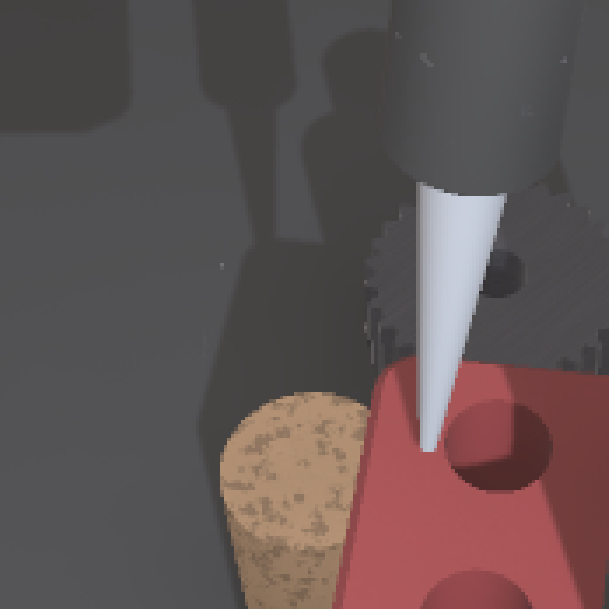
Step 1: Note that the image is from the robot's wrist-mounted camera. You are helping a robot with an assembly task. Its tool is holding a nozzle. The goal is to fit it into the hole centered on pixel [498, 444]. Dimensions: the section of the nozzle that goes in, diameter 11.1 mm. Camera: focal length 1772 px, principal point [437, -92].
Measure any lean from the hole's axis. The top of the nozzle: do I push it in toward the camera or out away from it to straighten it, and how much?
In toward the camera, 6 degrees

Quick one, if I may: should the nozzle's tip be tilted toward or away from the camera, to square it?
Away

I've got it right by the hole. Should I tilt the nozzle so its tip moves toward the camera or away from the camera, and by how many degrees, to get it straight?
Tip away from the camera, 6°

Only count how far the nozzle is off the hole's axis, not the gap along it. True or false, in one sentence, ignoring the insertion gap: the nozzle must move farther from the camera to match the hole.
True, it must move farther from the camera.

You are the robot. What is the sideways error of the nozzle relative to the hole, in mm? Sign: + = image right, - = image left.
-8.8 mm

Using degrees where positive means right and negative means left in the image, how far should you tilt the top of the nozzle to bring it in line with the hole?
-5°
